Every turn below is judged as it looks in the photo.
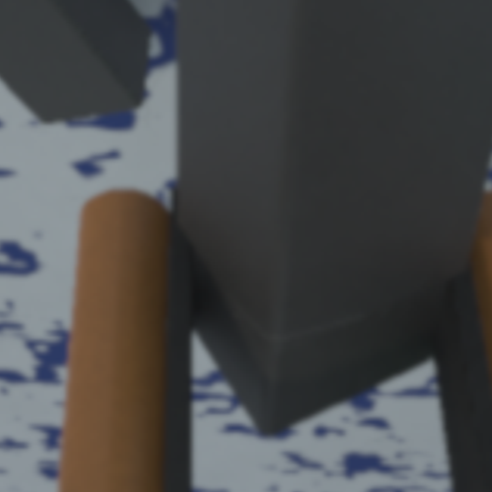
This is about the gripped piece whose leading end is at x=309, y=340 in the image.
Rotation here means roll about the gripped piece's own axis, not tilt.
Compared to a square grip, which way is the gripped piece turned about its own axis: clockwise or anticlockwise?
anticlockwise
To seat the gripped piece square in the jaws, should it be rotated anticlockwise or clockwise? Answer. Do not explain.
clockwise
